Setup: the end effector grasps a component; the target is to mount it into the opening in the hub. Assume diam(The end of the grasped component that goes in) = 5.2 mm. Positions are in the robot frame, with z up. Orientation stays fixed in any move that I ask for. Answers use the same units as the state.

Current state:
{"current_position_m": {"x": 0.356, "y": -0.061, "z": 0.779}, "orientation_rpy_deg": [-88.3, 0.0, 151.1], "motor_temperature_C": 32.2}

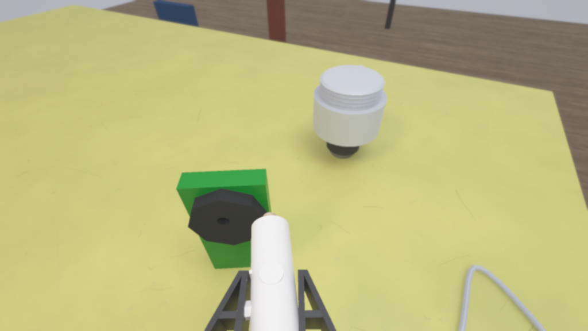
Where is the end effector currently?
{"x": 0.356, "y": -0.061, "z": 0.779}
